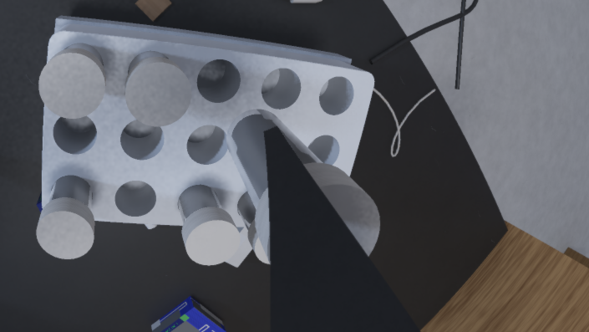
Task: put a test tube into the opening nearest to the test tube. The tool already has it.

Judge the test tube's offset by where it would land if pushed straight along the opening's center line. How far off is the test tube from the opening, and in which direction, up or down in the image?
7 mm down
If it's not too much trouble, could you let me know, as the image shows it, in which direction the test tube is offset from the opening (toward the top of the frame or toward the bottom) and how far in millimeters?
Toward the bottom of the frame, 7 mm
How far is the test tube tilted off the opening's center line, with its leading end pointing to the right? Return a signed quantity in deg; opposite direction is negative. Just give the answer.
6
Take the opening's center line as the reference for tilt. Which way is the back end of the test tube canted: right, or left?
It's canted left.
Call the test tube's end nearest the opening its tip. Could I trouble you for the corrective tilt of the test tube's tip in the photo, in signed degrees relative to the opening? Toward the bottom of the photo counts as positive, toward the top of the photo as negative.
-3°
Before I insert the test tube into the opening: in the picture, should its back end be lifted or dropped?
Dropped
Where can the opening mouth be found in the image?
(218, 81)
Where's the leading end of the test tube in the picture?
(255, 137)
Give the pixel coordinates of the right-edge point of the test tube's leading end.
(281, 136)
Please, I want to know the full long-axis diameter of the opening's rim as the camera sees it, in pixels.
45 px
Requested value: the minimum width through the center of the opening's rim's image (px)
42 px
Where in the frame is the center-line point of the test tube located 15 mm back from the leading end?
(263, 149)
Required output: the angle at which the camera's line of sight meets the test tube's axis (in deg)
22 degrees
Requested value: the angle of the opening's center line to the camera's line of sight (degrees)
19 degrees
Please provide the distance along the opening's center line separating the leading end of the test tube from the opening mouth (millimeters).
71 mm
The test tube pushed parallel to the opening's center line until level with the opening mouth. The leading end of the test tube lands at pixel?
(216, 93)
